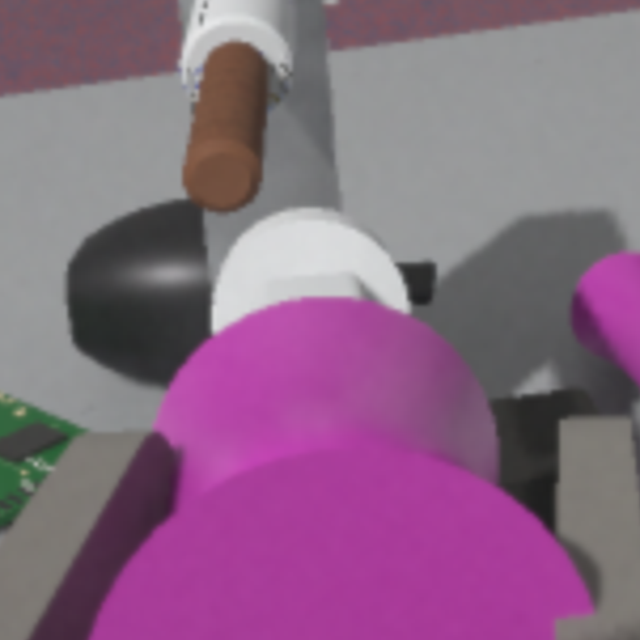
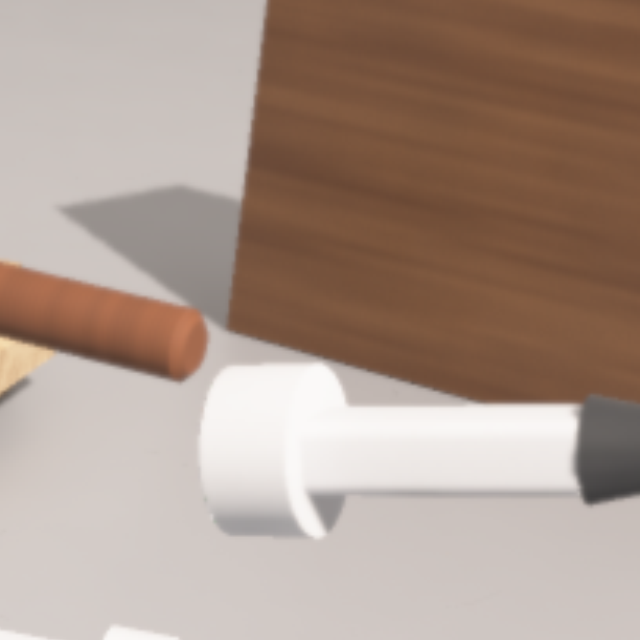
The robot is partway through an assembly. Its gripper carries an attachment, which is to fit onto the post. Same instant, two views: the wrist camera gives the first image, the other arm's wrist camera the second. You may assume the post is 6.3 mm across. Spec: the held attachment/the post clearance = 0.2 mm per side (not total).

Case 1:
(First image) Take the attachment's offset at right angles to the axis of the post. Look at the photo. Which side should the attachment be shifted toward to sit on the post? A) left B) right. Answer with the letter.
A

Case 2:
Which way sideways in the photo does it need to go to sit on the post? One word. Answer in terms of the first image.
left

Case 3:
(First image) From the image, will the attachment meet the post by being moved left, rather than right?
Yes

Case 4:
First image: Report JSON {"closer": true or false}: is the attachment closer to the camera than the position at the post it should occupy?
{"closer": false}

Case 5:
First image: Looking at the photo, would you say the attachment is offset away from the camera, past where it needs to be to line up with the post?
Yes

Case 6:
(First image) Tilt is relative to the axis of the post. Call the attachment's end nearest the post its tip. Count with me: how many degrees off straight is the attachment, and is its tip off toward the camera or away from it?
14 degrees, away from the camera.

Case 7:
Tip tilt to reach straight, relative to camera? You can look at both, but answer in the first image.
14° toward the camera.
